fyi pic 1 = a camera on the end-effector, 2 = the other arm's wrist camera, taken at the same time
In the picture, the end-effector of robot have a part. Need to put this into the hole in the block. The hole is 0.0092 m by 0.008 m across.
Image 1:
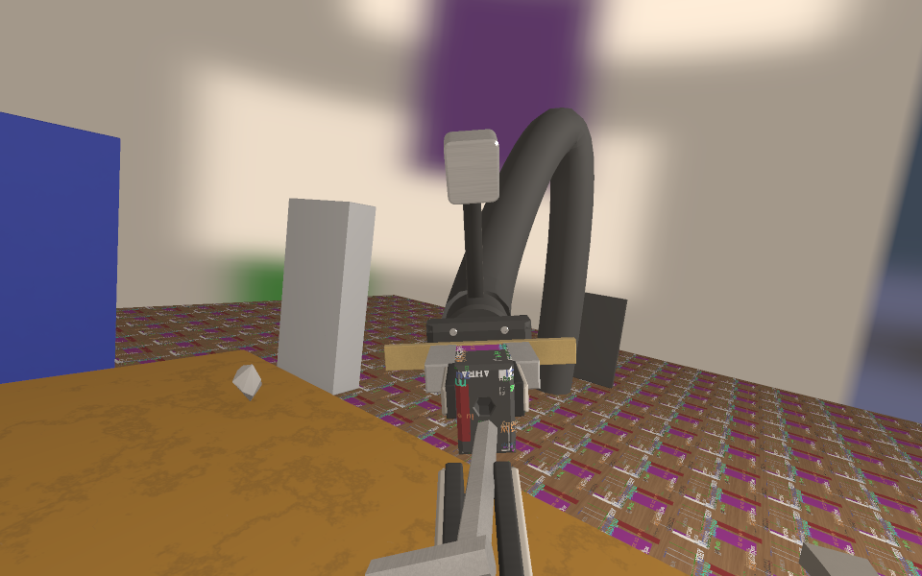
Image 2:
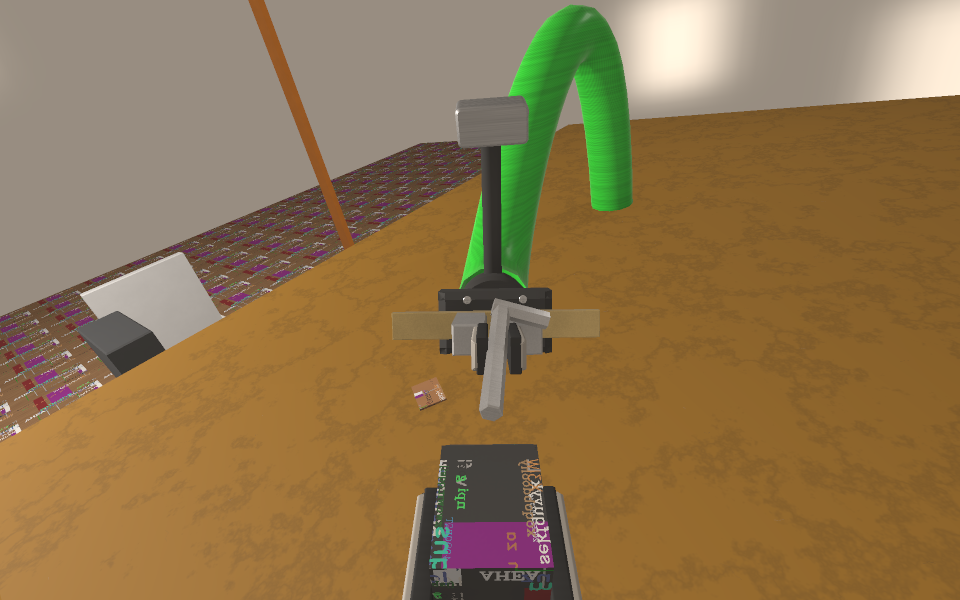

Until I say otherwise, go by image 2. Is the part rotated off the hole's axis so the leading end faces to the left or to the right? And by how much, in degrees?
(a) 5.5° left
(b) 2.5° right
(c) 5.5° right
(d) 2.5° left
a
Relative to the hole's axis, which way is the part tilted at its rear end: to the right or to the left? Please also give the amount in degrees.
5.5° right
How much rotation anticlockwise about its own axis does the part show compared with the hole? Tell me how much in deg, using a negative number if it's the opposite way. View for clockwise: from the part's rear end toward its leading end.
15.1
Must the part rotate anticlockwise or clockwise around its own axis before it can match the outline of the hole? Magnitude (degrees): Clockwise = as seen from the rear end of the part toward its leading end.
15.1° clockwise
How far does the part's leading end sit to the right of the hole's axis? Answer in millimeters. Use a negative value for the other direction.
0
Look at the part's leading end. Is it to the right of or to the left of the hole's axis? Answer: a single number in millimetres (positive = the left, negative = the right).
0
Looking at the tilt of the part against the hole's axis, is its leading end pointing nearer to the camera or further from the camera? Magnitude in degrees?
2.6° further
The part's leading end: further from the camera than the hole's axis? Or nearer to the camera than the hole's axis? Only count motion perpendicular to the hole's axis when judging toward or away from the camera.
Nearer
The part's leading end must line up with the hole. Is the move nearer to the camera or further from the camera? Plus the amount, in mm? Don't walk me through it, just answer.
2 mm further
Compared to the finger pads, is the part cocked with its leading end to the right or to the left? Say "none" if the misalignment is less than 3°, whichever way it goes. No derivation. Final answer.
Left
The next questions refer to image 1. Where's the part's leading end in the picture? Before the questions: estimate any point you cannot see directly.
(486, 430)
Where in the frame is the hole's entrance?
(484, 407)
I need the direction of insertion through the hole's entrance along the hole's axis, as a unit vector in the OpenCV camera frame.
[0.01, -0.13, 0.99]
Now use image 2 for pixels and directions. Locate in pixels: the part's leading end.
(490, 414)
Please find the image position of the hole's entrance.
(491, 482)
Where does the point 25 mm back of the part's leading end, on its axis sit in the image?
(495, 367)
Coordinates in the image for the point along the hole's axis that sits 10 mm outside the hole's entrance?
(491, 456)
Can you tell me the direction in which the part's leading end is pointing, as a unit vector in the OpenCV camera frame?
[-0.10, 0.54, -0.84]
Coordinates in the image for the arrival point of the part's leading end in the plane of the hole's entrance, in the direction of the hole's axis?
(492, 477)
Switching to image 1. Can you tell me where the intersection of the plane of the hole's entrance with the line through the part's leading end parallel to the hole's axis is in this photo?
(483, 402)
